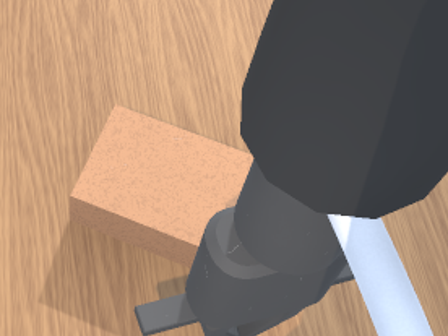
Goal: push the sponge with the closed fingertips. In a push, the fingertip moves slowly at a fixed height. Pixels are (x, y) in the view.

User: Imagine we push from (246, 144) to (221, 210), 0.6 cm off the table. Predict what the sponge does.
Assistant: It slides, and turns clockwise by about 30° (seen from above).
